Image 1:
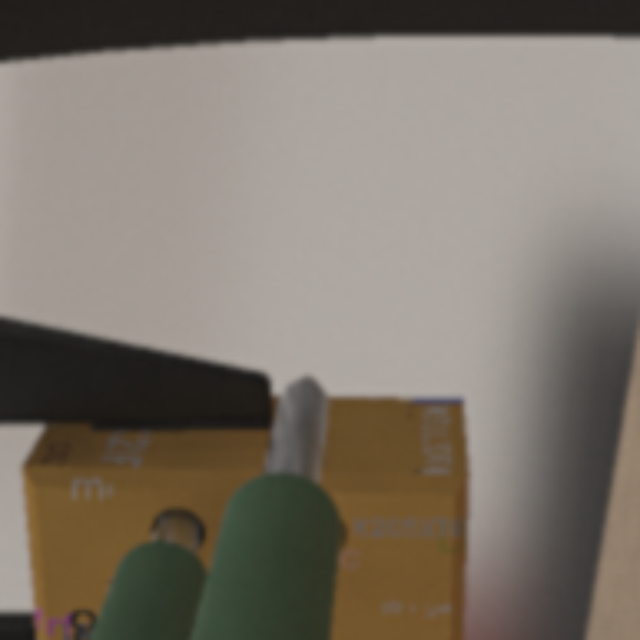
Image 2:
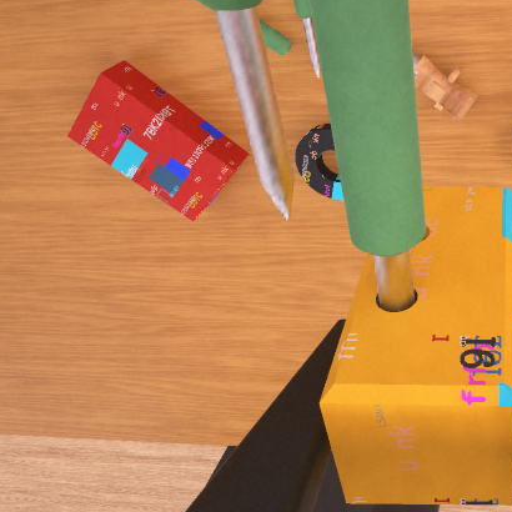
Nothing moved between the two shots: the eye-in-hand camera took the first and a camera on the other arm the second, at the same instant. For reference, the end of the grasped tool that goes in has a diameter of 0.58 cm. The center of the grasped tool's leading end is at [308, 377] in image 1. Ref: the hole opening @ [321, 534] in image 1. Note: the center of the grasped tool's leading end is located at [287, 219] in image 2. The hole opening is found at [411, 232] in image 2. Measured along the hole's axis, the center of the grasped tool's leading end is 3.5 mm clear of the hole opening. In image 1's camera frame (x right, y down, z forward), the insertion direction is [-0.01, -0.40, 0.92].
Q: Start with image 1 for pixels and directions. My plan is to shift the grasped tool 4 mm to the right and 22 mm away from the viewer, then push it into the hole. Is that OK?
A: Yes. It's already straight, so go ahead.
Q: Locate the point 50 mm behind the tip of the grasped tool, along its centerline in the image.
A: [274, 572]
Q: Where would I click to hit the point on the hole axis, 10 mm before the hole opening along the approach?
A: [317, 571]
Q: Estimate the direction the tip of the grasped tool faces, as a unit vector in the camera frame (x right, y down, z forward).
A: [-0.01, -0.40, 0.92]
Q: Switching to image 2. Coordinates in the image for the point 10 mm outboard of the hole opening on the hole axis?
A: [407, 188]
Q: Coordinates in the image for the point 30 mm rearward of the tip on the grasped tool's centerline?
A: [248, 61]
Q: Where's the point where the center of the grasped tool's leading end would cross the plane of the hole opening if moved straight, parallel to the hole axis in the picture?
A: [291, 234]
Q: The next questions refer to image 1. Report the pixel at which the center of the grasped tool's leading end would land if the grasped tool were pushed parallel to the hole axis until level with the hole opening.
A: [310, 367]
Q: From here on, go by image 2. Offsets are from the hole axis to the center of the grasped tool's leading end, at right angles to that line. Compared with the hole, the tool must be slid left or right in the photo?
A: Right
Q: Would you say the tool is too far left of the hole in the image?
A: Yes
